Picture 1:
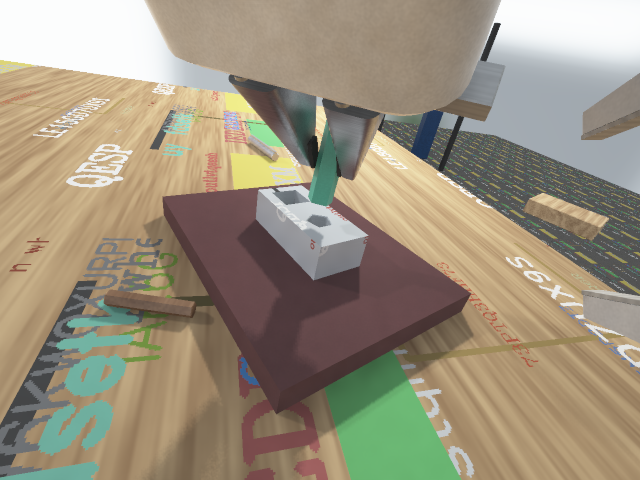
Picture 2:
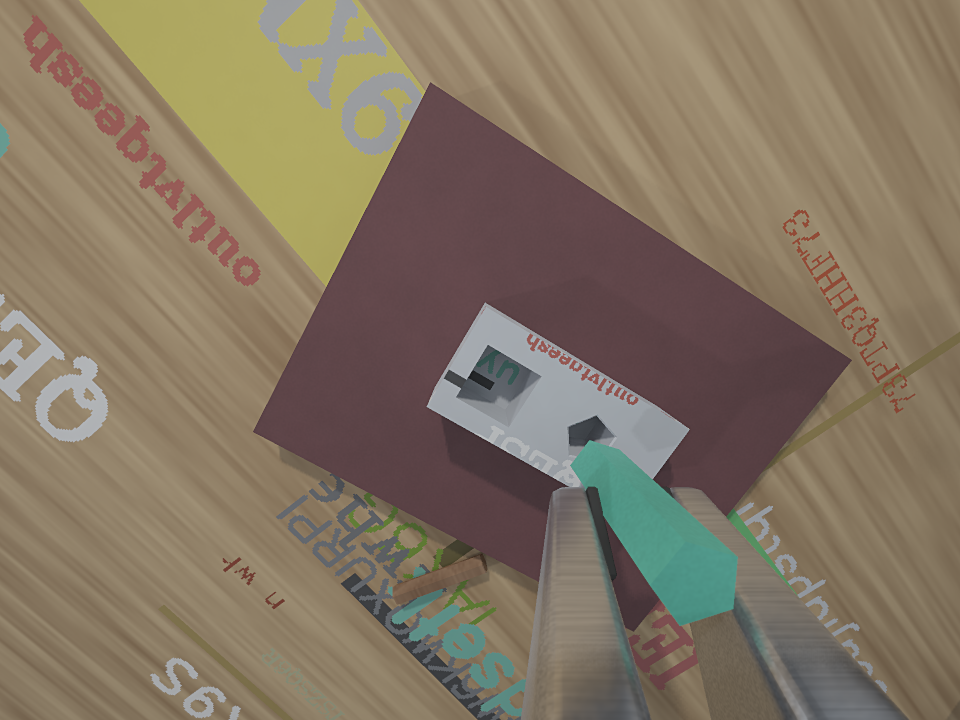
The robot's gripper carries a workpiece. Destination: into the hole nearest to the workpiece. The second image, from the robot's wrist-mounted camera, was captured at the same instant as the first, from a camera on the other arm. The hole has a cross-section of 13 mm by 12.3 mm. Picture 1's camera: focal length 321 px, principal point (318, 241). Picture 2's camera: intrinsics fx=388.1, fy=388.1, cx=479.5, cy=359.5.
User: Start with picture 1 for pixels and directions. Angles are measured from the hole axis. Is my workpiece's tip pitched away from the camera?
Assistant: No.

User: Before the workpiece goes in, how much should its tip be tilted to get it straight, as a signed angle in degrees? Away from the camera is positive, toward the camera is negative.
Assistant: +4°

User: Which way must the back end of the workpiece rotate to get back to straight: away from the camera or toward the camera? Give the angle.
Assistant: Toward the camera, 4°

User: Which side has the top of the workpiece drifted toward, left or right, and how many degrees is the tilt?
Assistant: Right, 3°

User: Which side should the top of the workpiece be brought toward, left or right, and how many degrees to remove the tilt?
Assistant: Left, 3°

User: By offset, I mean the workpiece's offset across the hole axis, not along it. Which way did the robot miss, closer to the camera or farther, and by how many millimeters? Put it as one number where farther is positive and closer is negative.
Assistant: -1.0 mm

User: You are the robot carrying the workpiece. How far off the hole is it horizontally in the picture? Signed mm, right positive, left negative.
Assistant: -1.8 mm

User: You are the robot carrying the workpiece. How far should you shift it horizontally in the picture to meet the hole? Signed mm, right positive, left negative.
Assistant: +1.8 mm

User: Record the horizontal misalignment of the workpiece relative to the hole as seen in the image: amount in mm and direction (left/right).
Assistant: 1.8 mm left
